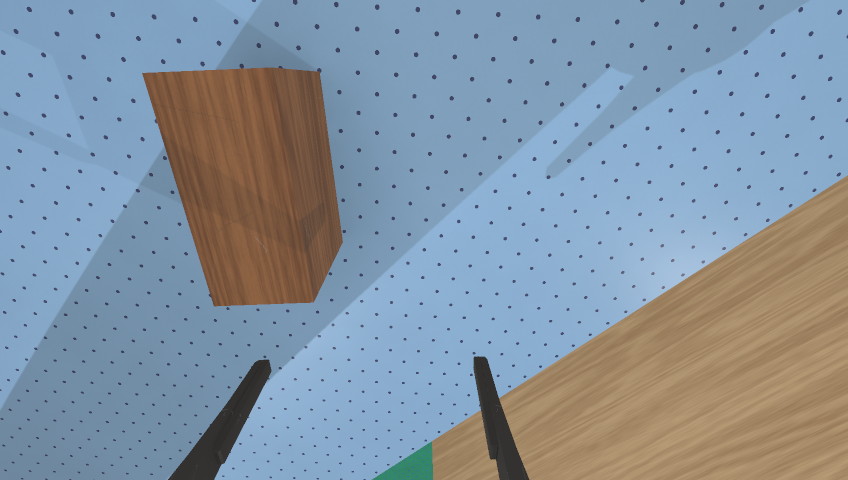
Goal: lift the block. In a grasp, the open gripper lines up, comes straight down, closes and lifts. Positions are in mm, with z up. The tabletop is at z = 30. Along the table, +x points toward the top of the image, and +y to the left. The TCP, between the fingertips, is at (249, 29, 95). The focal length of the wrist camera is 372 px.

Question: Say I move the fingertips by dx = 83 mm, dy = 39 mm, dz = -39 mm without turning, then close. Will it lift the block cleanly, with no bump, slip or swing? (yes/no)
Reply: no

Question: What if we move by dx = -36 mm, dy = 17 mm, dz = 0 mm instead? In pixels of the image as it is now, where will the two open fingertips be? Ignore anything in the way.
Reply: (236, 449) and (415, 446)

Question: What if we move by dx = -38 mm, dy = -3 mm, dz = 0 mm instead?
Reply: (297, 453) and (475, 450)
